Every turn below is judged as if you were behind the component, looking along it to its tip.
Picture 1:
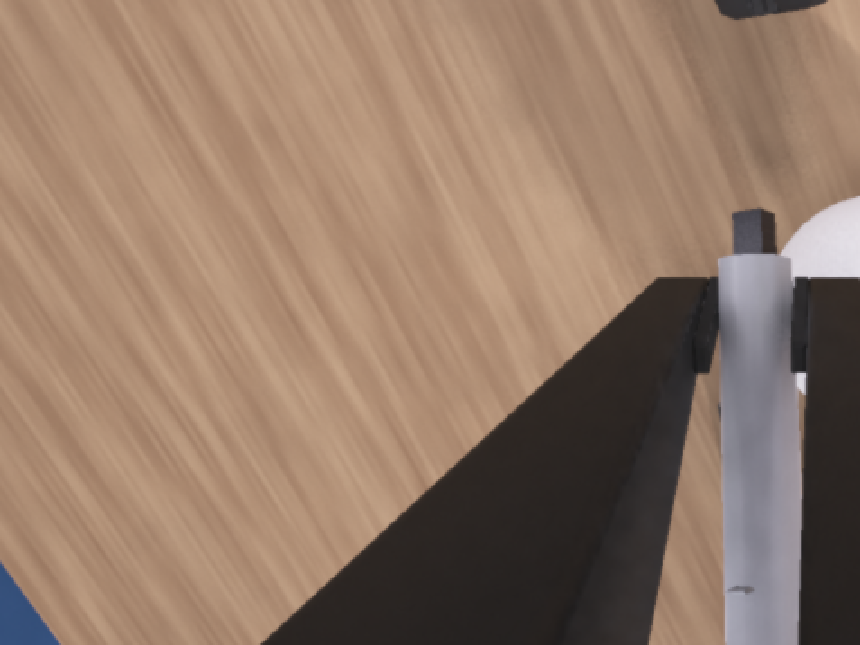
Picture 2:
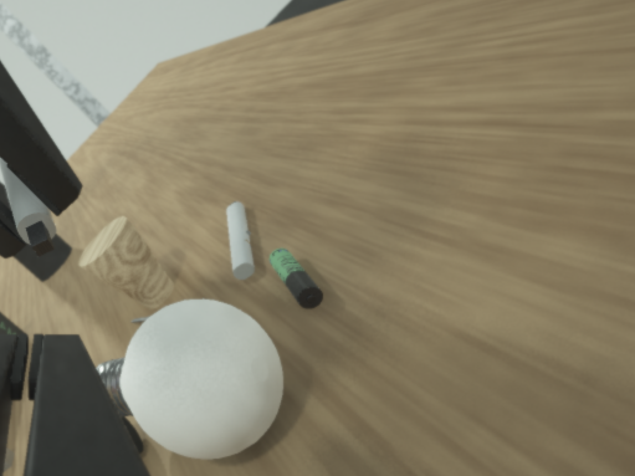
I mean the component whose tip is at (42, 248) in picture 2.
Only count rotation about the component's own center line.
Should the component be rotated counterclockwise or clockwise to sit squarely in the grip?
Clockwise

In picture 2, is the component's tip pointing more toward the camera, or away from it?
Toward
